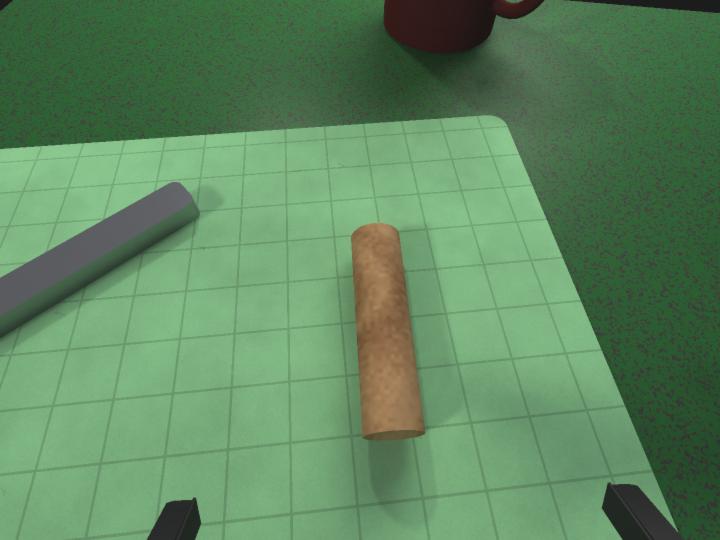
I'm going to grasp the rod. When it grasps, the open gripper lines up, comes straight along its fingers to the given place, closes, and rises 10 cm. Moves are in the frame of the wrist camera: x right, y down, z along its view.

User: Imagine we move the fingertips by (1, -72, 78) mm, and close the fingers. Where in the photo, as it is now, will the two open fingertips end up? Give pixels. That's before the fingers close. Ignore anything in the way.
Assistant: (275, 225) and (495, 220)

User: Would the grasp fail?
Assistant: Yes

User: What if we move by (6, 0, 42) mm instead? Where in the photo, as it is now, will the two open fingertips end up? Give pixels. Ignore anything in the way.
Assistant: (267, 434) and (545, 425)

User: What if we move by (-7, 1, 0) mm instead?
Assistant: (166, 513) and (572, 498)
